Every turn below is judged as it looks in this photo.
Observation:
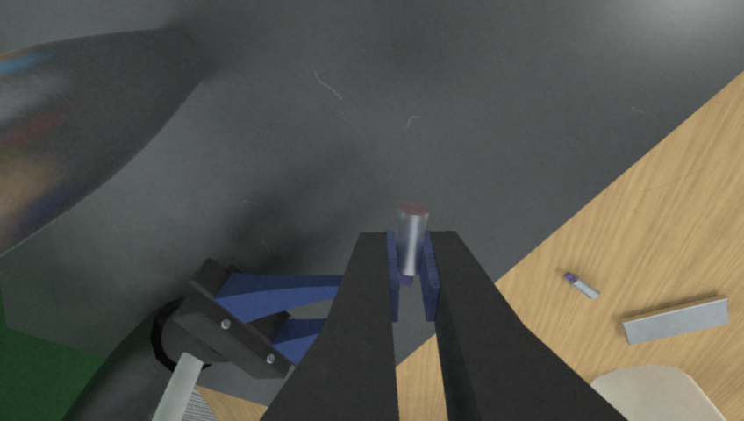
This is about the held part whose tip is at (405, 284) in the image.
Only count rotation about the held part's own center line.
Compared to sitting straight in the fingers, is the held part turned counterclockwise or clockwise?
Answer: Clockwise
